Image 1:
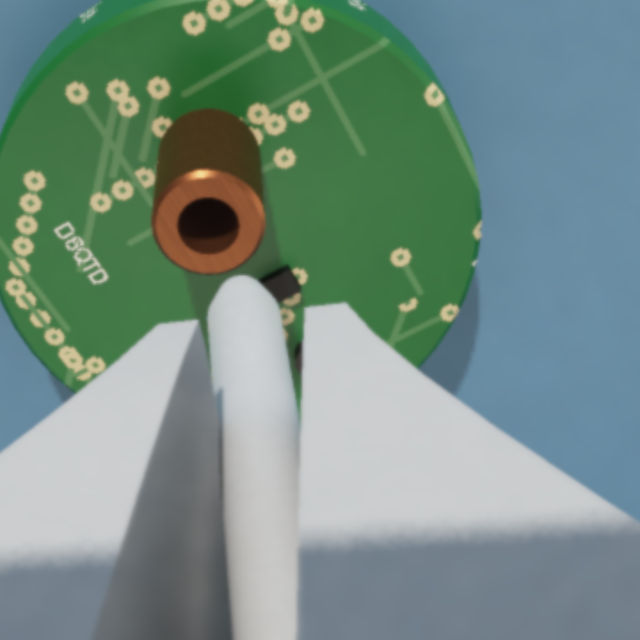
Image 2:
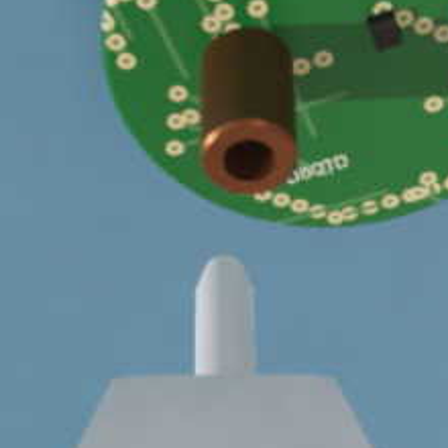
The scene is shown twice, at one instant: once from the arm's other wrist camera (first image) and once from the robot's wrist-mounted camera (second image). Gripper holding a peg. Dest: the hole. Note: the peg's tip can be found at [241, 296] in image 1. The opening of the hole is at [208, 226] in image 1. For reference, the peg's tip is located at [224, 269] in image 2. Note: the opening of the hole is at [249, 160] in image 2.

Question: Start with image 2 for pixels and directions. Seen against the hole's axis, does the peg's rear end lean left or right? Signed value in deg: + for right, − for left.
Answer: 0
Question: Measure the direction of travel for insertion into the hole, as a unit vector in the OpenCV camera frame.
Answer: [-0.02, -0.81, 0.58]
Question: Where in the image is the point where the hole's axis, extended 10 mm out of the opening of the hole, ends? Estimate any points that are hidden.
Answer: [251, 236]
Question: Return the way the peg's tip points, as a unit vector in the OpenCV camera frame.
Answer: [-0.02, -0.79, 0.62]
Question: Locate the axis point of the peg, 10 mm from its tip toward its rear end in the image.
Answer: [225, 355]
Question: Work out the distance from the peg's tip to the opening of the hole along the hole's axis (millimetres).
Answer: 17 mm
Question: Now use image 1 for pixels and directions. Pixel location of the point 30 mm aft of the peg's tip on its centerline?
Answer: [280, 600]
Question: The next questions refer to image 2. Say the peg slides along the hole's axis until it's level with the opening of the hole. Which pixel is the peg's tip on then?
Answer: [223, 137]
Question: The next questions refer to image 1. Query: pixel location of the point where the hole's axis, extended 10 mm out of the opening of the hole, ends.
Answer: [207, 286]
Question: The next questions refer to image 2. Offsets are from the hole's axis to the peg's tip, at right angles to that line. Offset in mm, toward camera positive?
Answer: 3 mm
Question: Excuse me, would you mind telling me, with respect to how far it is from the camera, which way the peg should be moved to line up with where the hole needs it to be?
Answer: Farther from the camera
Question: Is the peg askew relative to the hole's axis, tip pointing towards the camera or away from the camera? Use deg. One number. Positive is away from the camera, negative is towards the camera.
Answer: +3
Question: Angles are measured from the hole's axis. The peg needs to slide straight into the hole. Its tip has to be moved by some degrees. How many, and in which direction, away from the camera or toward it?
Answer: 3 degrees, toward the camera.
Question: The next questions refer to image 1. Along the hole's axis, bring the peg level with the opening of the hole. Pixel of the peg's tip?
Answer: [237, 193]
